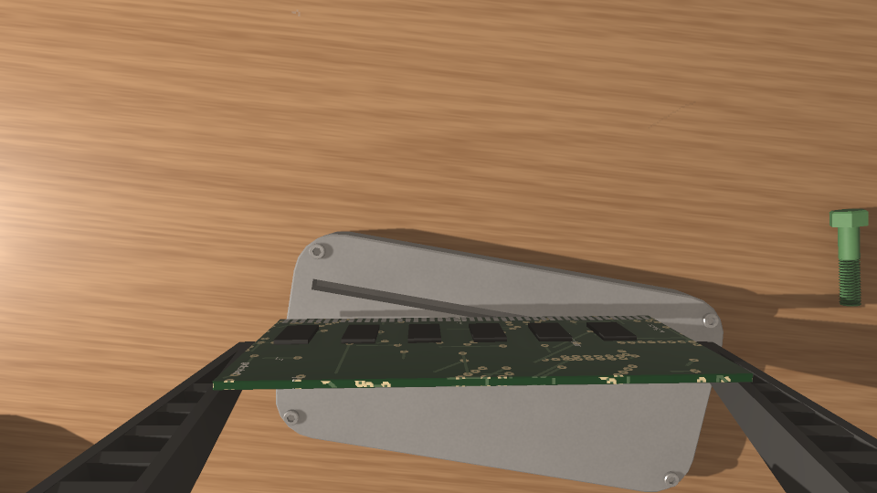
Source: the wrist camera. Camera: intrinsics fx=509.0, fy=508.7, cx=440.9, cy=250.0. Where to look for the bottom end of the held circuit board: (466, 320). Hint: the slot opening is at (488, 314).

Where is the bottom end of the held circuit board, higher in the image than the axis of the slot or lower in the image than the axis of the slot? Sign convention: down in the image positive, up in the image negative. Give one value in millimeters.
-0.2
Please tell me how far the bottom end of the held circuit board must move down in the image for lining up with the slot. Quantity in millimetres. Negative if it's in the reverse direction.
0.2
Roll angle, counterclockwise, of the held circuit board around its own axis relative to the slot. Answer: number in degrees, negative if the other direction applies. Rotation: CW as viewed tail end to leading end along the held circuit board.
10
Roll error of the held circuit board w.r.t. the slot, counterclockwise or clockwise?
Counterclockwise
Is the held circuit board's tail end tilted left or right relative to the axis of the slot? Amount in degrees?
1 degree right
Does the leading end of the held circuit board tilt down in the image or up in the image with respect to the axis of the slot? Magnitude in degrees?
0 degrees
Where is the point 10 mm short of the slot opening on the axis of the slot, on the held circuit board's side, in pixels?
(493, 324)
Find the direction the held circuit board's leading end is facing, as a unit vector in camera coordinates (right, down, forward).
[-0.04, -0.12, 0.99]
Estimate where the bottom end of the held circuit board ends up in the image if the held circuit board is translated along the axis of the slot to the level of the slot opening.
(465, 314)
